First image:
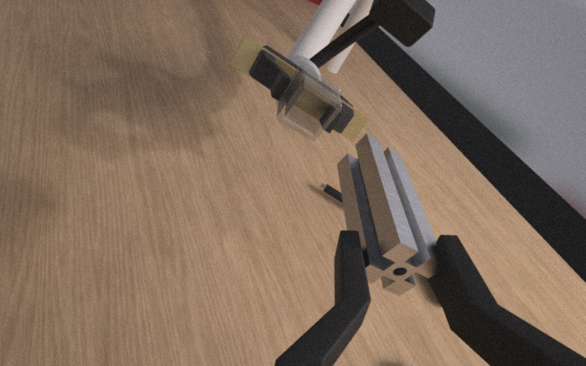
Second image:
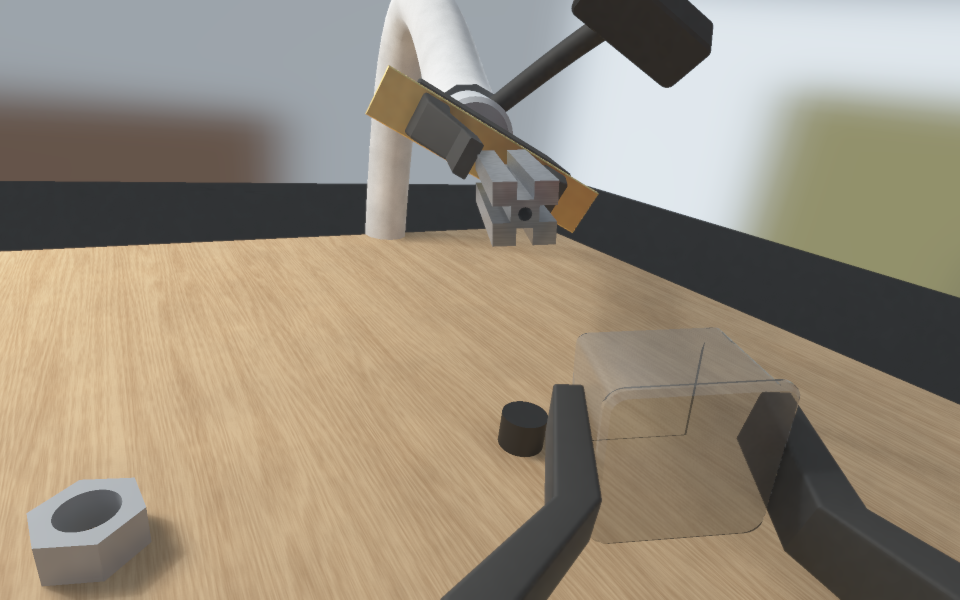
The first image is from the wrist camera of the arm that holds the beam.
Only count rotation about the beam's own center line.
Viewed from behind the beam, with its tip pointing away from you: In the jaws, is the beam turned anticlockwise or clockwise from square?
clockwise
